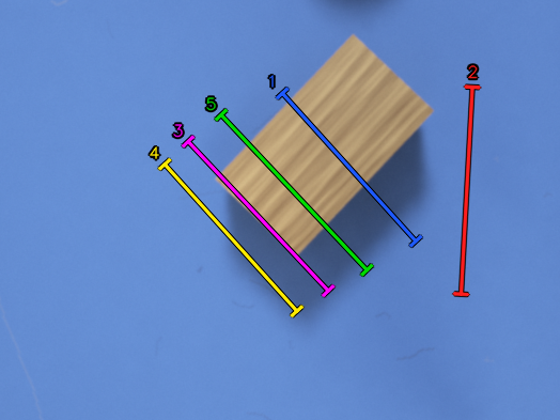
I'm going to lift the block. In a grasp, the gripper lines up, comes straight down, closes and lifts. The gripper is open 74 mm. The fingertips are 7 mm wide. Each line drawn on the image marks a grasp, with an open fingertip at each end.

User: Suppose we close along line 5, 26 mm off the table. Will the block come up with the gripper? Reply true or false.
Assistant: true
